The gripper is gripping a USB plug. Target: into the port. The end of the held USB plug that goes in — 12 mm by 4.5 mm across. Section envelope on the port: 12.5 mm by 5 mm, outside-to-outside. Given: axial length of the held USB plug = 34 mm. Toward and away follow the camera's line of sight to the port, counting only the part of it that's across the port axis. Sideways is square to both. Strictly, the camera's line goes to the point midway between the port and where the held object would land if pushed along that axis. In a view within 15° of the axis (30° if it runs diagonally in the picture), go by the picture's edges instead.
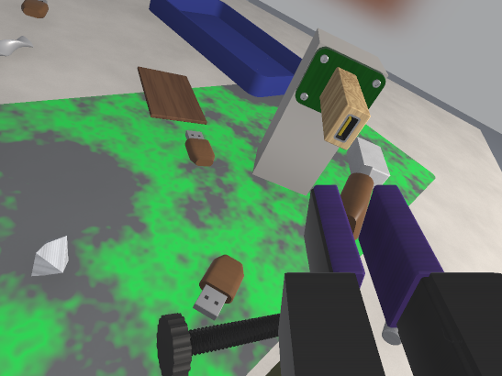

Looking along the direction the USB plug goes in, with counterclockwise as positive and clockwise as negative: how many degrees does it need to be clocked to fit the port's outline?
-22°
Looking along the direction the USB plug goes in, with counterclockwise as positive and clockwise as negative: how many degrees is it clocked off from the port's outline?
22°
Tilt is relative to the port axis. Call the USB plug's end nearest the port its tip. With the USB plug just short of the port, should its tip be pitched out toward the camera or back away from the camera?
Out toward the camera
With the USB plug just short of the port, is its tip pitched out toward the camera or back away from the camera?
Back away from the camera
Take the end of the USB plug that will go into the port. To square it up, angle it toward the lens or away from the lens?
Toward the lens
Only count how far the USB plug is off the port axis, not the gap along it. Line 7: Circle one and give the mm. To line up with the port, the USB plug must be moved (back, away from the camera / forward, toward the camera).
Forward, toward the camera, 2.2 mm
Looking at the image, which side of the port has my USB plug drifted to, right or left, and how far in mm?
Right, 2.1 mm
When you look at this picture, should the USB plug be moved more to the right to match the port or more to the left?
left
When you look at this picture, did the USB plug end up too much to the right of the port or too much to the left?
right
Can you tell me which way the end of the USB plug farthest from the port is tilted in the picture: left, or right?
Left
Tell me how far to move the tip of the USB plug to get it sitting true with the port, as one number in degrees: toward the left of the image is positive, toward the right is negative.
16°
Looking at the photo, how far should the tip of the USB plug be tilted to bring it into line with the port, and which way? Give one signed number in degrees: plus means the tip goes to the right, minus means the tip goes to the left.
-16°
